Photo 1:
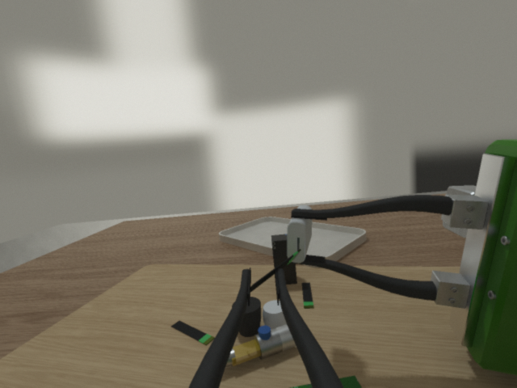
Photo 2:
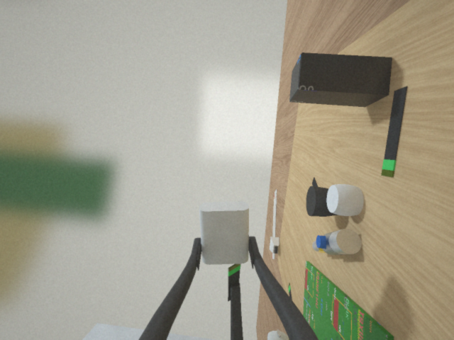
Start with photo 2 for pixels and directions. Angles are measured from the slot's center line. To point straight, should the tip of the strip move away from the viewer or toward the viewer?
away
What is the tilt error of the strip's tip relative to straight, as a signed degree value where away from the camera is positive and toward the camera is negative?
-20.3°
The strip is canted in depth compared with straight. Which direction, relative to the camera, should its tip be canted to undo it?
Away from the camera
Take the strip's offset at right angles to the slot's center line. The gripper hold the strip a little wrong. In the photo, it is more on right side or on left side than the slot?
Right side
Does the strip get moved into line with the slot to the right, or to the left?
left
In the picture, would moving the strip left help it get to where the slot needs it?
Yes
